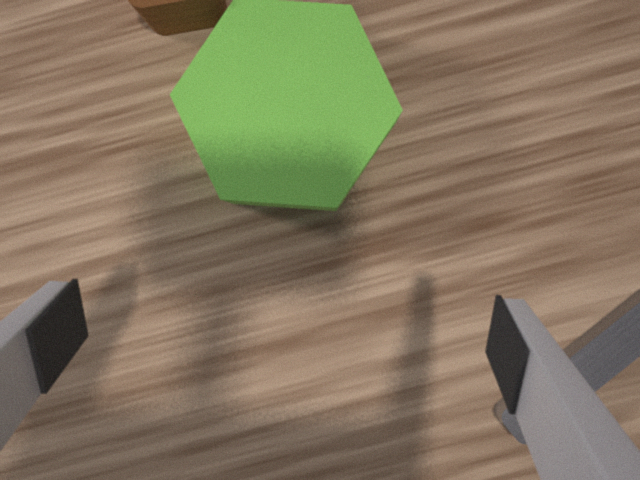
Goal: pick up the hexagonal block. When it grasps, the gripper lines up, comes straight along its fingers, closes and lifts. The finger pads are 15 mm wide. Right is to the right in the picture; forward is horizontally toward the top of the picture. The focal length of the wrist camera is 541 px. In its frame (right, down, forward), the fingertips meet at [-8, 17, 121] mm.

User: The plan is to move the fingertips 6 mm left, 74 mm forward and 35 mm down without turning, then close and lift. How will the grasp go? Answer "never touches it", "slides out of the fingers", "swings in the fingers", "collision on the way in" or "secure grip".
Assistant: never touches it
